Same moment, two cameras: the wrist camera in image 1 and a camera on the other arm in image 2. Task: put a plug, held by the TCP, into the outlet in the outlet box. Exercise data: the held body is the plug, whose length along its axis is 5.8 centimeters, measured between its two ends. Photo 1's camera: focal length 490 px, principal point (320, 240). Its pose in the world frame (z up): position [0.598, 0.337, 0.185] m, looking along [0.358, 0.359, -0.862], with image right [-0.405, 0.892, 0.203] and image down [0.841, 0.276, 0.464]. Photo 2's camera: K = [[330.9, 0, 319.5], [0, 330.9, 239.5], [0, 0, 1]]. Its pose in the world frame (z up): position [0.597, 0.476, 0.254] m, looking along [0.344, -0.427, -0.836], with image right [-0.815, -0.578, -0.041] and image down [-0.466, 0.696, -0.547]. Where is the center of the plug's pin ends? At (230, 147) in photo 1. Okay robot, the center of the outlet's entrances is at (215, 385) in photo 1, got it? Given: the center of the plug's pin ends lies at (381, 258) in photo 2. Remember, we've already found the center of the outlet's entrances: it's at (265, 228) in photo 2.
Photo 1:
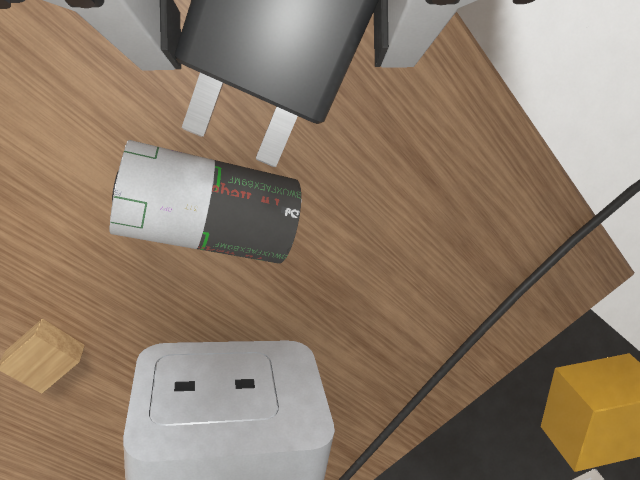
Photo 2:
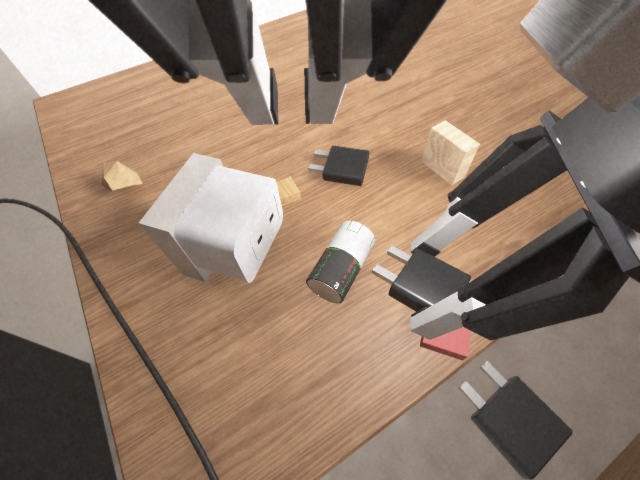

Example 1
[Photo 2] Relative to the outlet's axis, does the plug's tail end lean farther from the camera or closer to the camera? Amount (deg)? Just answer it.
closer, 9 deg
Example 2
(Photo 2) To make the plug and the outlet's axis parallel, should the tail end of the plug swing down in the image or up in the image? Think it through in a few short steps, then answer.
Tip at (381, 258)
50 mm back along its center line: (447, 295)
If it were straight, that would be at (452, 278)
The difference has a component of 17.6 px down in the image
At about 1.47 px/mm, that's 17.6 / 1.47 = 12.0 mm
Its tail end leans asin(12.0 / 50) = 14° that way, so its tip points up in the image
Final answer: up
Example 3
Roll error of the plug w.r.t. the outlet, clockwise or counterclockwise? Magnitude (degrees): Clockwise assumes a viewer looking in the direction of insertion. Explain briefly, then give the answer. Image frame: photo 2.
Across its tip, its midline runs from (371, 271) to (390, 247)
Matched to the outlet, that would run from (371, 273) to (391, 245)
So it's rolled about 10° clockwise
Final answer: clockwise, 10 deg
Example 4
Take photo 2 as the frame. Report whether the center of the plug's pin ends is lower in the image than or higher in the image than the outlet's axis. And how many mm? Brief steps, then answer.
Tip at (381, 258), outlet at (265, 228)
Gap along the axis ≈ 92.0 mm
Pushed straight in, it lands at (265, 227)
Its miss has a component of 0.6 px up in the image
Scale that way ≈ 1.28 px/mm
Offset = 0.6 / 1.28 = 0.5 mm
Final answer: higher, 0.5 mm
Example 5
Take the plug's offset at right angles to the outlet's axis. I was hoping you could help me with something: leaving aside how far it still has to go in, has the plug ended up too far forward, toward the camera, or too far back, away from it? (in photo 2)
forward
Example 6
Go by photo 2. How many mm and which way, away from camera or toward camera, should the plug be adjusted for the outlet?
0.9 mm away from the camera.
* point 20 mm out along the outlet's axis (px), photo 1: (217, 342)
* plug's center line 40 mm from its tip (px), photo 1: (283, 7)
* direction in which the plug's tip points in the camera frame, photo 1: [-0.41, 0.84, 0.36]
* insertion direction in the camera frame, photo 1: [-0.14, 0.89, 0.44]
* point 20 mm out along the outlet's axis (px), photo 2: (289, 234)
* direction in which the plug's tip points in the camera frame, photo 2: [-0.81, -0.46, 0.35]
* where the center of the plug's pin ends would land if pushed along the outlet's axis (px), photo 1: (215, 386)
